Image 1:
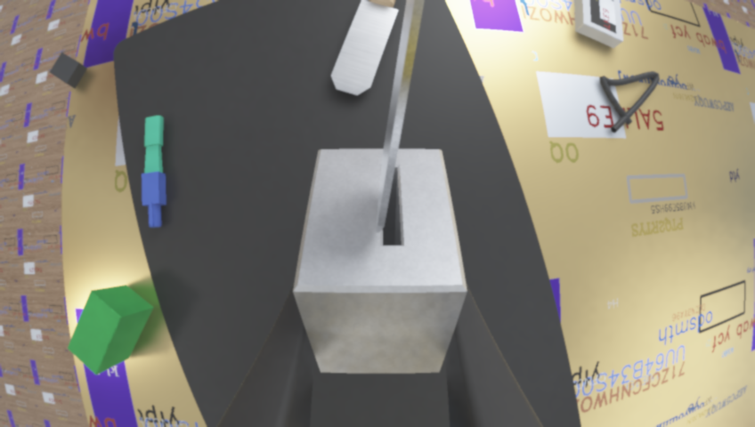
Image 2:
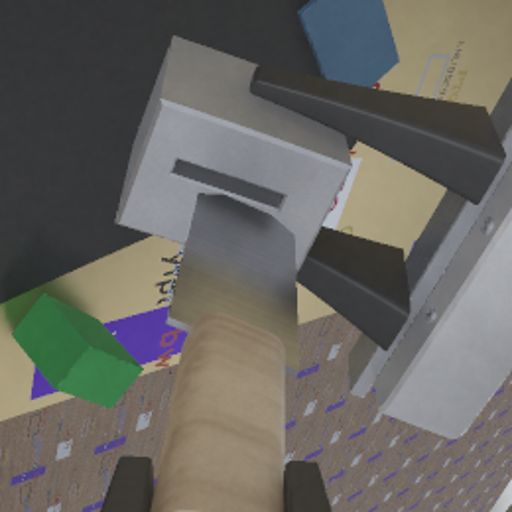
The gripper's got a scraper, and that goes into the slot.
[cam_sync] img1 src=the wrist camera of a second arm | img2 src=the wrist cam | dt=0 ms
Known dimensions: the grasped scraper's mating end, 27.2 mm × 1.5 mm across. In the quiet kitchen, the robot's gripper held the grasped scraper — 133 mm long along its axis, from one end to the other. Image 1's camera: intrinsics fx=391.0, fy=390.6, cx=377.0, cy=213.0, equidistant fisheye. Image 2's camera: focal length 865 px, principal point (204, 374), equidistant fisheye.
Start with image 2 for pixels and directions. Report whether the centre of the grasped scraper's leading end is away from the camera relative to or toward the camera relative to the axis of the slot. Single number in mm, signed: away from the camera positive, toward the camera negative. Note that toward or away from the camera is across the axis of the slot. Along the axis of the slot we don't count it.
5.3
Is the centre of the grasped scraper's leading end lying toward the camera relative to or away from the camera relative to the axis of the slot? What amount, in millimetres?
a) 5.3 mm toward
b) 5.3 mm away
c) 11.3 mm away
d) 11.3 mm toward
b
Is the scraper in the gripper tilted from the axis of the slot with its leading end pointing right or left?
Right
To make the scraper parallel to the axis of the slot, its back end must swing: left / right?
Right
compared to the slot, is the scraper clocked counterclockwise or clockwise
clockwise
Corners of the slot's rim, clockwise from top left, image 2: (176, 159), (284, 196), (278, 210), (171, 174)
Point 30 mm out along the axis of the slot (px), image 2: (227, 245)
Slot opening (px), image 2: (228, 184)
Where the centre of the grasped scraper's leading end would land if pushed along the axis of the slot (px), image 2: (246, 202)
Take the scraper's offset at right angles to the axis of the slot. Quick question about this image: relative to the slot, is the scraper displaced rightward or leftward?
It's displaced rightward.
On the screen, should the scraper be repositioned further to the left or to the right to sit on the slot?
It should be repositioned further to the left.
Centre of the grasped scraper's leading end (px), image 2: (246, 205)
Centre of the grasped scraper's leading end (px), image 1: (378, 213)
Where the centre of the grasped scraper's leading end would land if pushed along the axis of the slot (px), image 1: (378, 217)
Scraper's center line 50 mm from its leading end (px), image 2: (238, 289)
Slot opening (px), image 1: (390, 200)
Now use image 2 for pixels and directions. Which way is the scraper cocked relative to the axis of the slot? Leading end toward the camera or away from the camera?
Away
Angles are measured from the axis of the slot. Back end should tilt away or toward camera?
away
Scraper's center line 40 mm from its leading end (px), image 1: (403, 61)
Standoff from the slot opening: 1.6 mm
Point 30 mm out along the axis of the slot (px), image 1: (393, 102)
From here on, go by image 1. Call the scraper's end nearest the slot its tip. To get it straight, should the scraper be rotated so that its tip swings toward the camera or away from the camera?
Away from the camera
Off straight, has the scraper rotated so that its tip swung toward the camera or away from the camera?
Toward the camera
